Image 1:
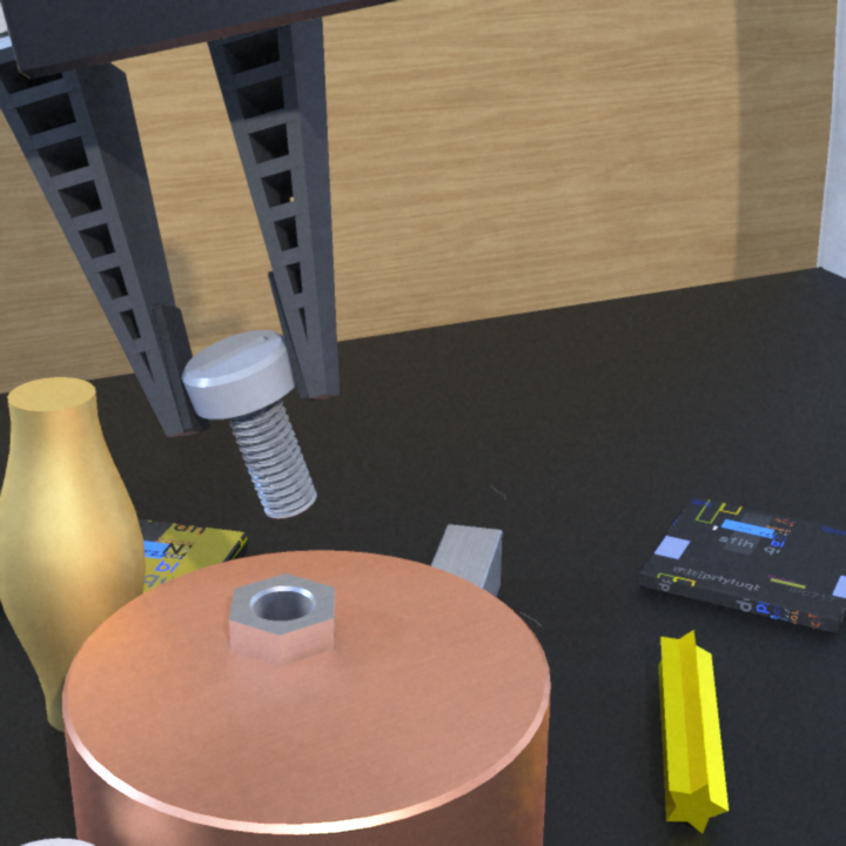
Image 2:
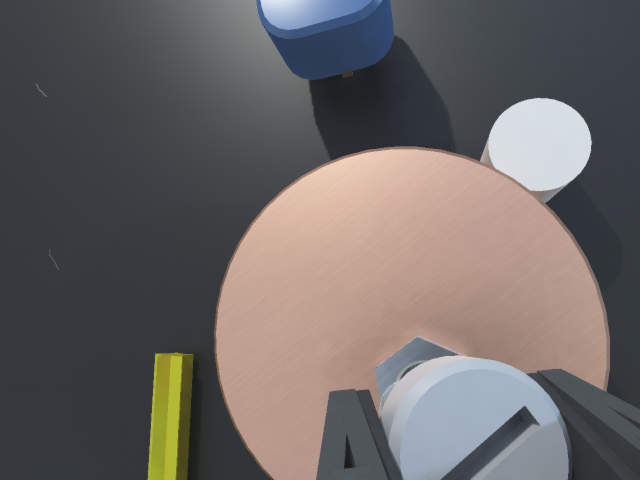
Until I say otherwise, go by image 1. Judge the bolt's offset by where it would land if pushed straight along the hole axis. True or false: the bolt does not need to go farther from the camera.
False
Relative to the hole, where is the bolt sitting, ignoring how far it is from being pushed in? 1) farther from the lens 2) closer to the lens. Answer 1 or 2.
2
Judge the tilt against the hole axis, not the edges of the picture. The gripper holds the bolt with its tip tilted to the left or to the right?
The tip is tilted to the right.
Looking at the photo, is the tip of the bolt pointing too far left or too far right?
It's pointing too far right.
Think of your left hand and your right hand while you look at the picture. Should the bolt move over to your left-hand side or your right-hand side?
It should move over to the left-hand side.
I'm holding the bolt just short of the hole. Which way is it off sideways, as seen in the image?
Right.
